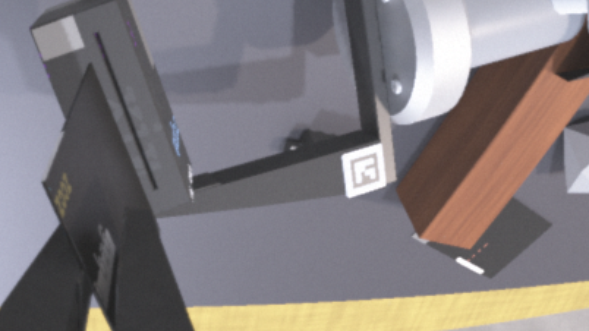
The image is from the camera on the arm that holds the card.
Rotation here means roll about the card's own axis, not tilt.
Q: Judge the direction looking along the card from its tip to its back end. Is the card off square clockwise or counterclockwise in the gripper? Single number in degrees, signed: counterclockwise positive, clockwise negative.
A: -22
